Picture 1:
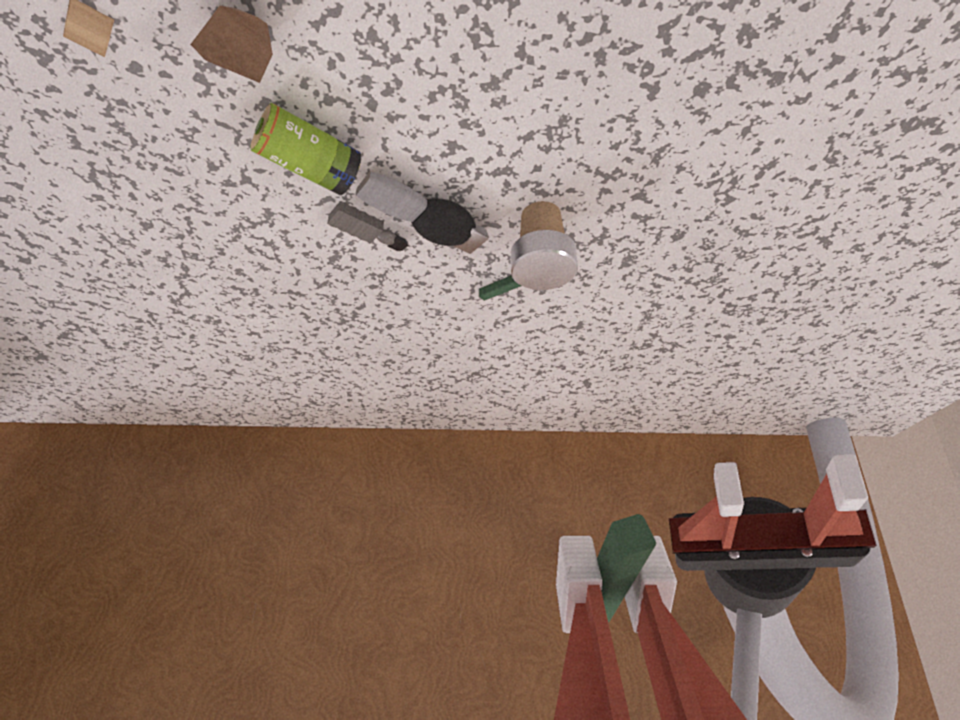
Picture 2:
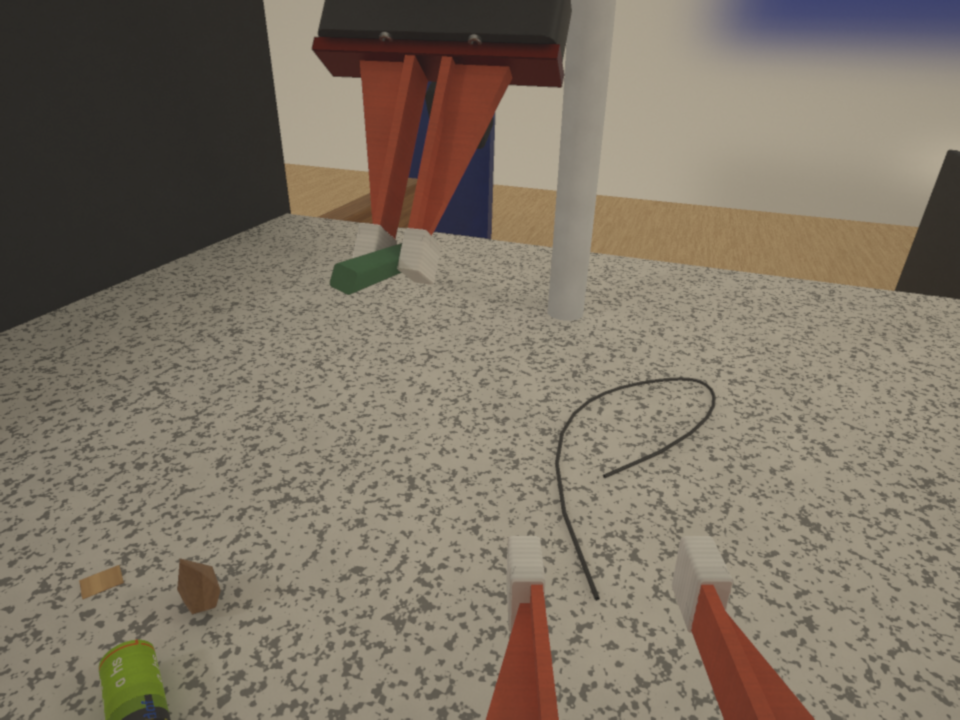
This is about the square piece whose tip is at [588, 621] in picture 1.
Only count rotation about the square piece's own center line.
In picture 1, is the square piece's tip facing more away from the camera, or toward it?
Away

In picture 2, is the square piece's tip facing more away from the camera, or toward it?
Toward

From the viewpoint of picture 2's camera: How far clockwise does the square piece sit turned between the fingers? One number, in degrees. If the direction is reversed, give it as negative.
+17

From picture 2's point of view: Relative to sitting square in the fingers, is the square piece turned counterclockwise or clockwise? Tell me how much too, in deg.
17° clockwise
